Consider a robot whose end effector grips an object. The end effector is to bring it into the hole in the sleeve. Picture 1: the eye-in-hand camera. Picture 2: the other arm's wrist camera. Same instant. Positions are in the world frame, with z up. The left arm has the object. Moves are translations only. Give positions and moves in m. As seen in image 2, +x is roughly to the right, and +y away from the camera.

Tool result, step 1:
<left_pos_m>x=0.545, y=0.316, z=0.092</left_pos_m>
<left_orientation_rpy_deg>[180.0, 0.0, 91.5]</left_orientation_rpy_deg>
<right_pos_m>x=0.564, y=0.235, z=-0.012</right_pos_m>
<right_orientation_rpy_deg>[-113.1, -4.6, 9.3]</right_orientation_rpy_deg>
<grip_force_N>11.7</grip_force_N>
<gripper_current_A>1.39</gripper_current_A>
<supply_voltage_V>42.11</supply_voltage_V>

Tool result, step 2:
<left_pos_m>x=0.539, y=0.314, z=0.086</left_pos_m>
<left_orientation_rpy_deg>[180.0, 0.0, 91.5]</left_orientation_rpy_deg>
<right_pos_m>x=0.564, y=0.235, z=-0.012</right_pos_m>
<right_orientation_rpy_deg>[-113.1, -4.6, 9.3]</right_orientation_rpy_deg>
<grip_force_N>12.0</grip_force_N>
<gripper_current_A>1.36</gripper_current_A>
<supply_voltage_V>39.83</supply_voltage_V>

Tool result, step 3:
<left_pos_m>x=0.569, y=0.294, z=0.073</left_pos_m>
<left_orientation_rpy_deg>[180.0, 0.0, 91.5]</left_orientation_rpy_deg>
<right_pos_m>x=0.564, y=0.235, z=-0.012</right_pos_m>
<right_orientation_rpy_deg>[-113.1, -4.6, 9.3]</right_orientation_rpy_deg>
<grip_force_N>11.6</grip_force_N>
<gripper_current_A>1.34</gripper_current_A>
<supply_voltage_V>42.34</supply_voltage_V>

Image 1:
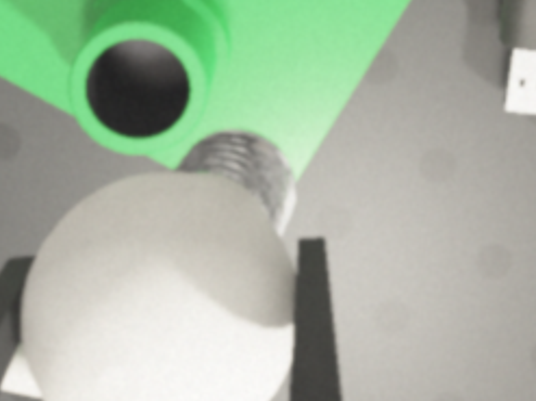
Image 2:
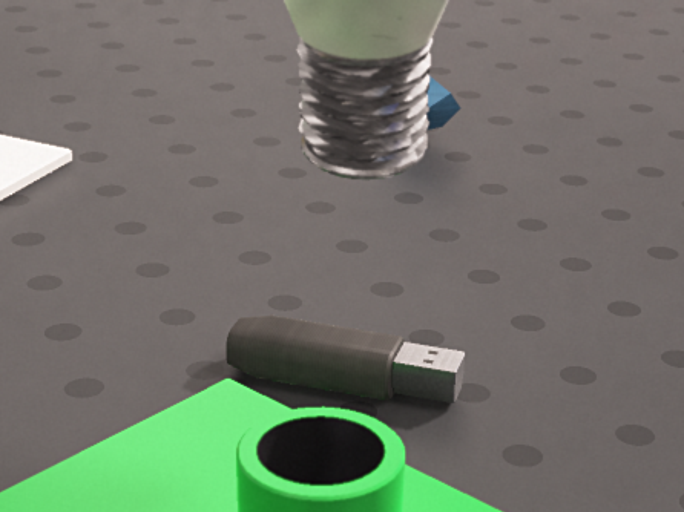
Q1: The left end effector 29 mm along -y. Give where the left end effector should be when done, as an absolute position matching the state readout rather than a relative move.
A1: x=0.569, y=0.265, z=0.073
